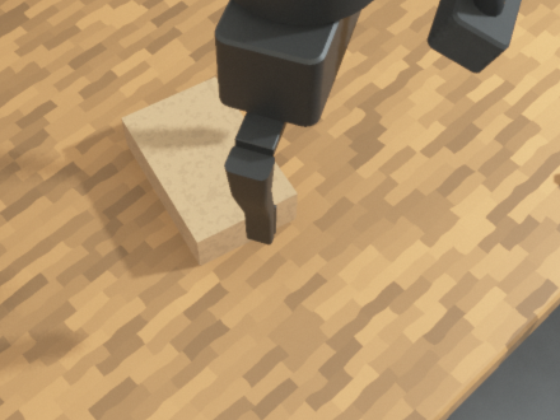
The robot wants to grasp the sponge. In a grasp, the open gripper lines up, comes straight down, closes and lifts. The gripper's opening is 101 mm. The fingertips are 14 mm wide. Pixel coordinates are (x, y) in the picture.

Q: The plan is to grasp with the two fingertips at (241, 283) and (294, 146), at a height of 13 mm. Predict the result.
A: It slips out as the fingers close.
